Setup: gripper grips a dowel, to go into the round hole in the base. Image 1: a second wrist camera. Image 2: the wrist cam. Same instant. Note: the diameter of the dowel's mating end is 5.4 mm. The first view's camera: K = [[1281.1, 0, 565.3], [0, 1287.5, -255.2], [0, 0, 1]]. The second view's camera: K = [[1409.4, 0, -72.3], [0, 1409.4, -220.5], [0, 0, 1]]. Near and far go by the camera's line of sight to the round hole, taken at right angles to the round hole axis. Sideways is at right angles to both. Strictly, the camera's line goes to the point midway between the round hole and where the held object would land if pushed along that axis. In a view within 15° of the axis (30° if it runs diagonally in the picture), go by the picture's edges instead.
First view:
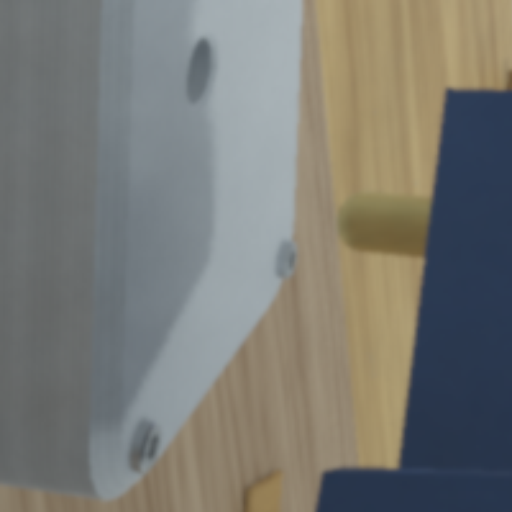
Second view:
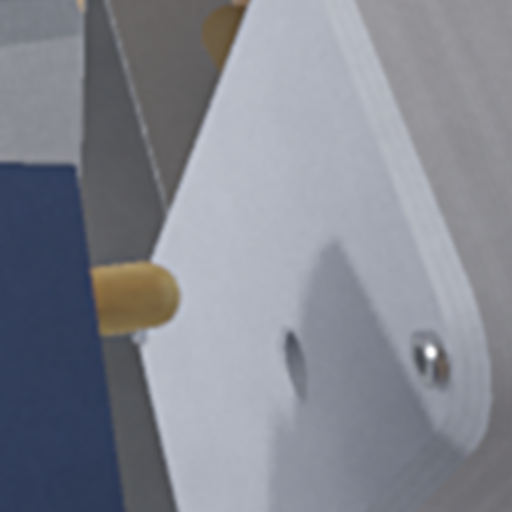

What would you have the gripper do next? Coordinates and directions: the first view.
Move the dowel 11.8 mm up in the image and 7.7 mm towards the camera. Then push it straight in.
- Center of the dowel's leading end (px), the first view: (338, 218)
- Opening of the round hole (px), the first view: (202, 71)
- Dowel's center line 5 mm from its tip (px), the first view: (388, 223)
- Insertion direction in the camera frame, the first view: [-0.99, -0.06, 0.13]
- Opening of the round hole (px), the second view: (292, 365)
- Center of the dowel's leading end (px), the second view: (179, 291)
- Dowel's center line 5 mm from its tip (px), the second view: (123, 298)
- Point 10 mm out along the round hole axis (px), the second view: (189, 377)
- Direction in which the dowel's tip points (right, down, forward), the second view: [0.99, -0.08, 0.12]
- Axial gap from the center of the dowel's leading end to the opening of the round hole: 12.9 mm
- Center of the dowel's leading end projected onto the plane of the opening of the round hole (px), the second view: (321, 275)
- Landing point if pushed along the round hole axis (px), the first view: (208, 203)
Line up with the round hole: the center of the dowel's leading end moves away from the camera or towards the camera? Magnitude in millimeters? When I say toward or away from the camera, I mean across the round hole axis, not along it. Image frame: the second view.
Away, 12.1 mm
